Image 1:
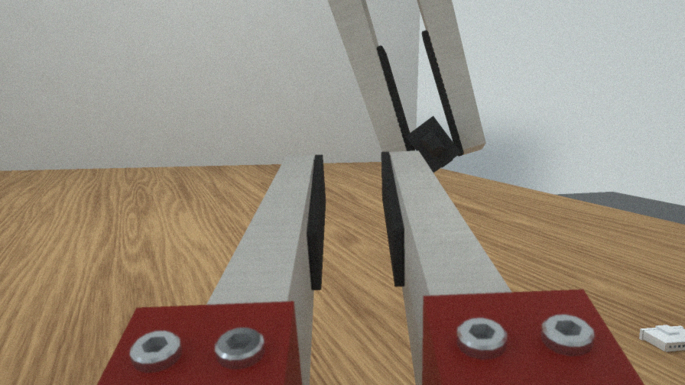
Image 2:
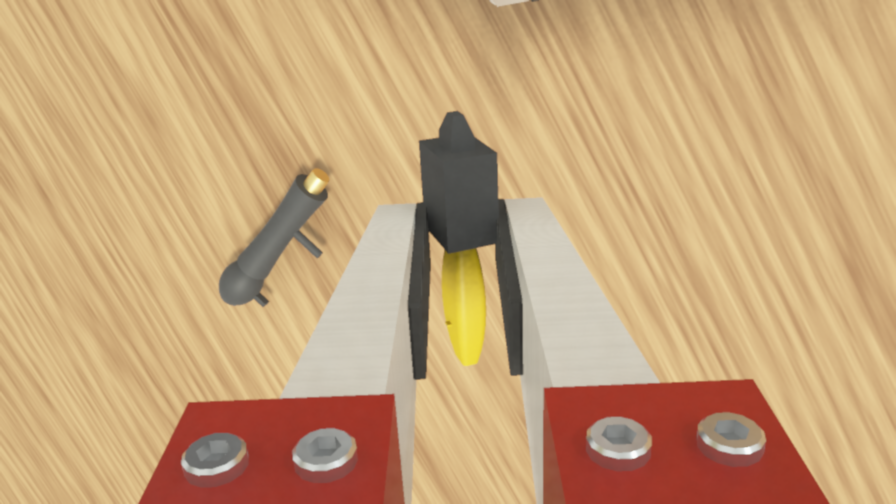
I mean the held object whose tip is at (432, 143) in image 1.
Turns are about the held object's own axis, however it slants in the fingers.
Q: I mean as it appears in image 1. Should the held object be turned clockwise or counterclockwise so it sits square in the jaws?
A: Clockwise
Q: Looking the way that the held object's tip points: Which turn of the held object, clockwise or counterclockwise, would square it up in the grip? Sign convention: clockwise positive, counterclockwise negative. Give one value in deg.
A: -19.8
